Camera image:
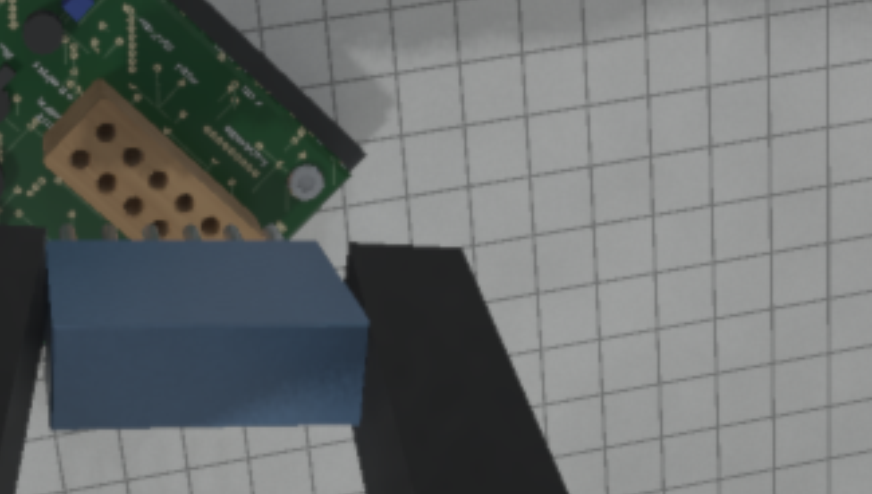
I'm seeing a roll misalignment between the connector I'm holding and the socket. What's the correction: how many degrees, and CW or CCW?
41° CW
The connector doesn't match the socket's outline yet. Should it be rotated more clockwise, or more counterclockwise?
It should be rotated more clockwise.
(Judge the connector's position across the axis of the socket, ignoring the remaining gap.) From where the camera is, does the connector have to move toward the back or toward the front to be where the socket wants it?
back
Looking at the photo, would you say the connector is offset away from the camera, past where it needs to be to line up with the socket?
No
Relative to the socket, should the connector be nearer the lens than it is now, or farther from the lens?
Farther
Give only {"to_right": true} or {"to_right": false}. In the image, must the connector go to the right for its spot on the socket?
{"to_right": true}
